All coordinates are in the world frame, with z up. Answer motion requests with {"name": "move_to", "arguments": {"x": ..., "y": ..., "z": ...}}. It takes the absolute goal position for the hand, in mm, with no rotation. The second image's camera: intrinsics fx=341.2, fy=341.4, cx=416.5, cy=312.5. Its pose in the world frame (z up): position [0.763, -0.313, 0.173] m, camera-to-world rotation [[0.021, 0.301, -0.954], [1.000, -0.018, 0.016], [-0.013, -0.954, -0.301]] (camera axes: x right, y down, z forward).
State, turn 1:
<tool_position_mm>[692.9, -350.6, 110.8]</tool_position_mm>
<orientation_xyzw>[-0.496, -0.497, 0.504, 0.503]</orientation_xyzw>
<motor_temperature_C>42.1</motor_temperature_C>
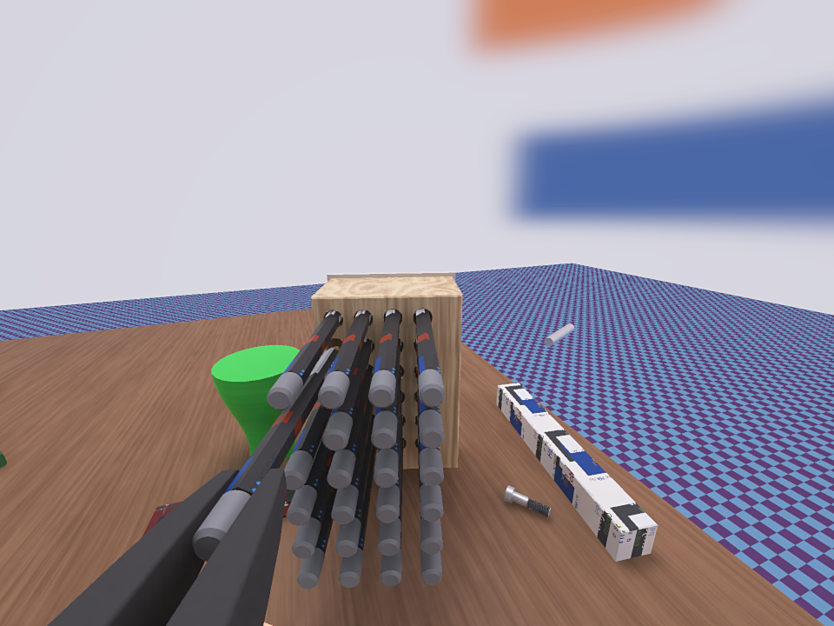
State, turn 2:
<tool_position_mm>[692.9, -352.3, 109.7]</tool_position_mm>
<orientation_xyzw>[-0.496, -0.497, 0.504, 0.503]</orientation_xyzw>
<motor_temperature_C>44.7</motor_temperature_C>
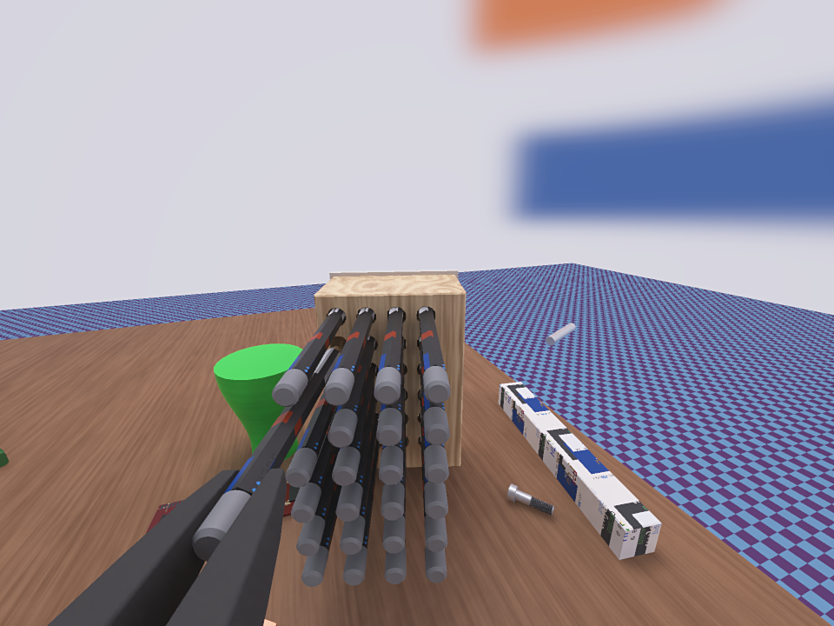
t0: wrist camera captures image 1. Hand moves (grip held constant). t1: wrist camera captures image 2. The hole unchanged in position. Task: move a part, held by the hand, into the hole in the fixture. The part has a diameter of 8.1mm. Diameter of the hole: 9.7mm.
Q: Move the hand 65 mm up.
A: {"name": "move_to", "arguments": {"x": 692.9, "y": -352.3, "z": 174.7}}
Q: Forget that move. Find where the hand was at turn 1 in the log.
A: [692.9, -350.6, 110.8]
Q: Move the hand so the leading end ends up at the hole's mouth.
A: {"name": "move_to", "arguments": {"x": 691.3, "y": -352.5, "z": 109.6}}
